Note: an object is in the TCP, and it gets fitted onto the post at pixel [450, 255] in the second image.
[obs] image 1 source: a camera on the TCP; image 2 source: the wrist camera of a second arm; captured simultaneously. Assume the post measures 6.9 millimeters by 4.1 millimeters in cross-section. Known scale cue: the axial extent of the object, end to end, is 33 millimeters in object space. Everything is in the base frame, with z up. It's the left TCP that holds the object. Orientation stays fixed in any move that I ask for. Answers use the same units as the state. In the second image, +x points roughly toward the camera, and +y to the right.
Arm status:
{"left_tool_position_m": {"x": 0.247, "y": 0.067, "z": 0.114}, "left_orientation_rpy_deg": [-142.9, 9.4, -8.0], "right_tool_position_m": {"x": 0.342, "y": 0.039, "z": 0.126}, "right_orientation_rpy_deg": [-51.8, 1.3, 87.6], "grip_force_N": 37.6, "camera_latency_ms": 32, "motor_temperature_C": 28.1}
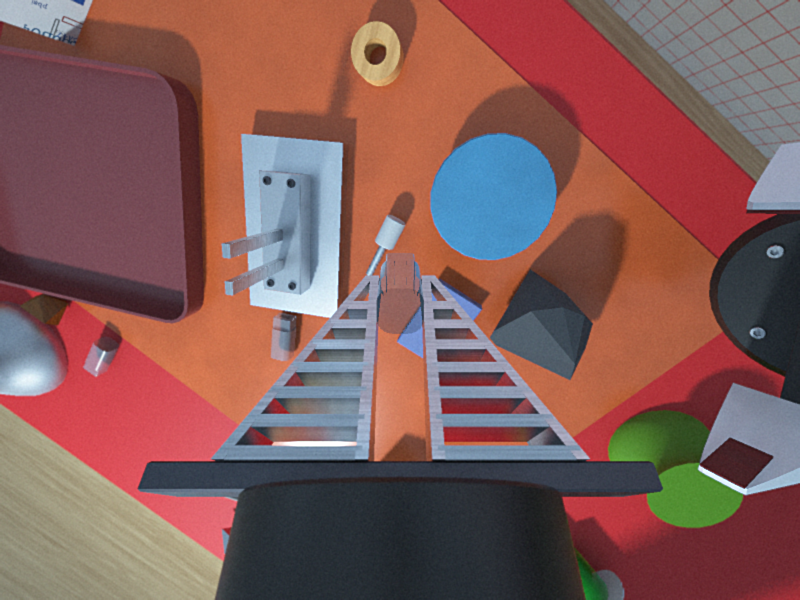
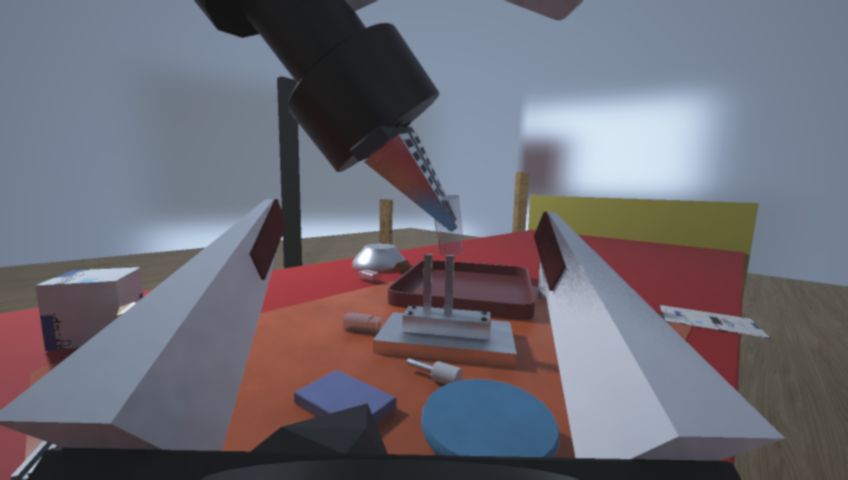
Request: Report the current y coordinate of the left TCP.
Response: 0.067

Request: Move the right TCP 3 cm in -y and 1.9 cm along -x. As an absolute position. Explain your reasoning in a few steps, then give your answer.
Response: Now at {"x": 0.342, "y": 0.039, "z": 0.126}
Move by {"x": -0.019, "y": -0.030, "z": 0.000}
x: 0.342 - 0.019 = 0.323
y: 0.039 - 0.030 = 0.009
z: 0.126 + 0.000 = 0.126
So: {"x": 0.323, "y": 0.009, "z": 0.126}

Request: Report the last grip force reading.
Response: 37.6 N
